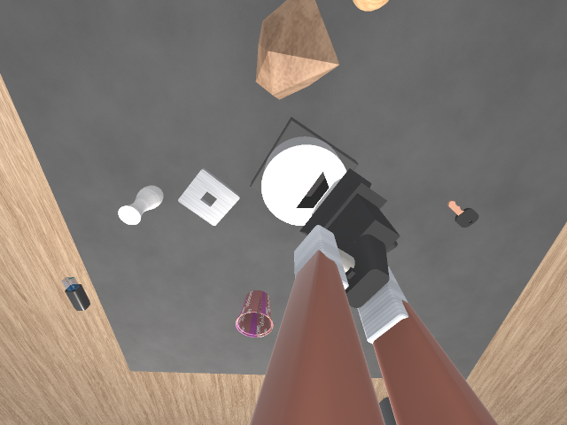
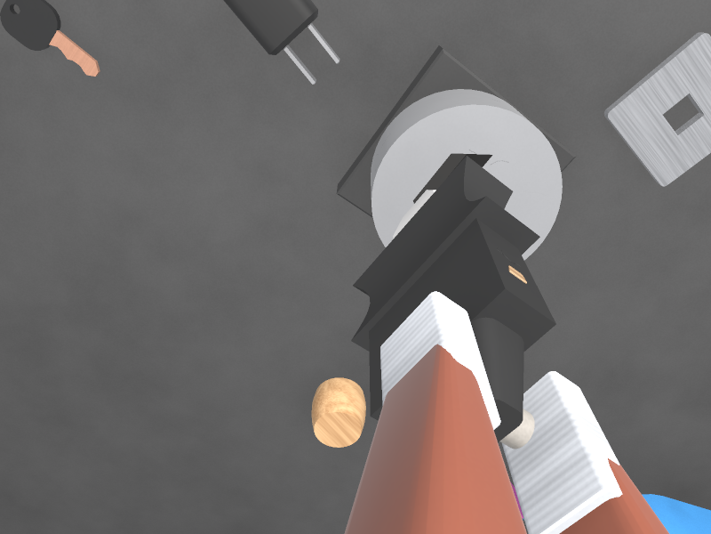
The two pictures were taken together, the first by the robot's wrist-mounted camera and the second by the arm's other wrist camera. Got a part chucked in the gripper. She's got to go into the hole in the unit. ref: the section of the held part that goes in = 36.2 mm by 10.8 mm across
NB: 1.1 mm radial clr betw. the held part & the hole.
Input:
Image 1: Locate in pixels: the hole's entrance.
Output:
(315, 194)
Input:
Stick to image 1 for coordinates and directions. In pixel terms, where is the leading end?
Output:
(328, 195)
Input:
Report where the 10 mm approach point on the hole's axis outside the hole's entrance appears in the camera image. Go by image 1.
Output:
(316, 199)
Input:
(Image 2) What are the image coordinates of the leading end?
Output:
(421, 208)
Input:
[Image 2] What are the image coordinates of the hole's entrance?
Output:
(444, 187)
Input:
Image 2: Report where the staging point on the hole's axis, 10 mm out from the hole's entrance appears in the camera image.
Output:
(448, 196)
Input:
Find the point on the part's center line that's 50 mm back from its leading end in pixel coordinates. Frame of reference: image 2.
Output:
(437, 281)
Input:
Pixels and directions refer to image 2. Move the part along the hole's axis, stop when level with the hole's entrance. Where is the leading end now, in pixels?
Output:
(418, 196)
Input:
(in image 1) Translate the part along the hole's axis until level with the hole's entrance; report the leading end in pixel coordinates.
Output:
(326, 189)
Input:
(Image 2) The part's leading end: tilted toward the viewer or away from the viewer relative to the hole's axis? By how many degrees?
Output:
Toward, 3 degrees
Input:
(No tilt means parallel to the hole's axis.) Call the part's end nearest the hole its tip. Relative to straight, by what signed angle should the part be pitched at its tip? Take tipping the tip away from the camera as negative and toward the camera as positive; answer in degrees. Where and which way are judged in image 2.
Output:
-3°
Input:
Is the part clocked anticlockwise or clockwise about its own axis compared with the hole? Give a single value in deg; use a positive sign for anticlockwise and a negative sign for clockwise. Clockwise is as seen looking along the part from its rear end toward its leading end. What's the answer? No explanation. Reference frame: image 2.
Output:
-1
